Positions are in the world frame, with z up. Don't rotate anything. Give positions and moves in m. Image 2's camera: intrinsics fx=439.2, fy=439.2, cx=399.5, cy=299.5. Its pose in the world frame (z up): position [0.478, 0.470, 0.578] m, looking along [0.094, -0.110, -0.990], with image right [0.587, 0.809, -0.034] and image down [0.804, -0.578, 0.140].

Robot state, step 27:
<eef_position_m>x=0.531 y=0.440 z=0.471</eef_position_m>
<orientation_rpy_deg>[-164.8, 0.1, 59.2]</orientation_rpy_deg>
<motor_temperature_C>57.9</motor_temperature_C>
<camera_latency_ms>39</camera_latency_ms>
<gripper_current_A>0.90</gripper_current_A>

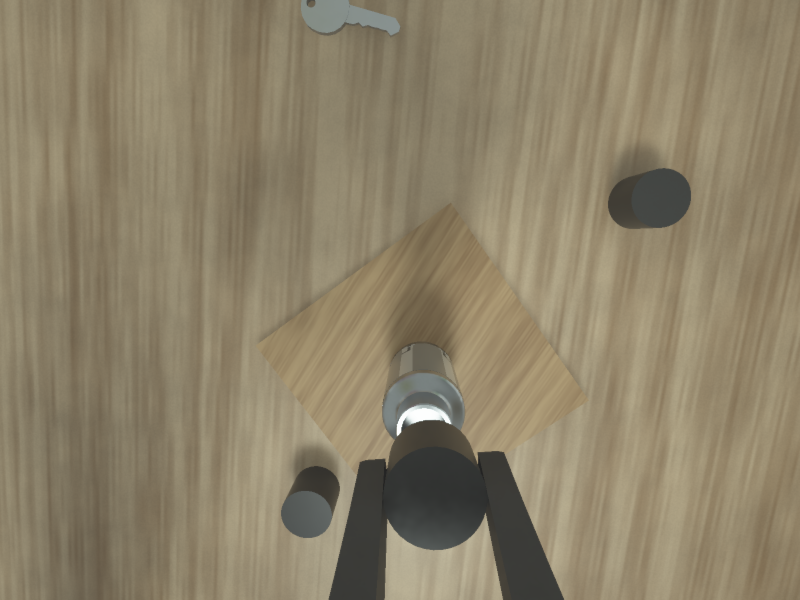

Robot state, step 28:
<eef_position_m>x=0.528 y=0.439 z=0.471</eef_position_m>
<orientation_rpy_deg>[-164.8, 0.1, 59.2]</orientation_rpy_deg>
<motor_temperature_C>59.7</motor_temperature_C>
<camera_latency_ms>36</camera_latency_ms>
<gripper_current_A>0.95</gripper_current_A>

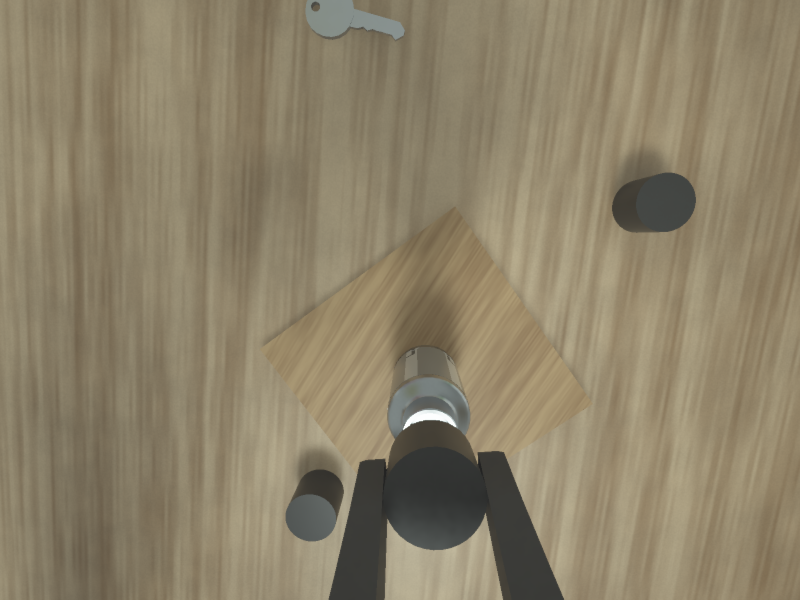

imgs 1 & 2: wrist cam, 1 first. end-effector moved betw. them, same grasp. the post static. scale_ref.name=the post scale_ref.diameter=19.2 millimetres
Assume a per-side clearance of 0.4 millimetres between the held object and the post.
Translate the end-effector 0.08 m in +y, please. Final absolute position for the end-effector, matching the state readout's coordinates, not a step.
x=0.528 y=0.519 z=0.471

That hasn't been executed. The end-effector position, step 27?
x=0.531 y=0.440 z=0.471

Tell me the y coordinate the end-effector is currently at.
0.439 m
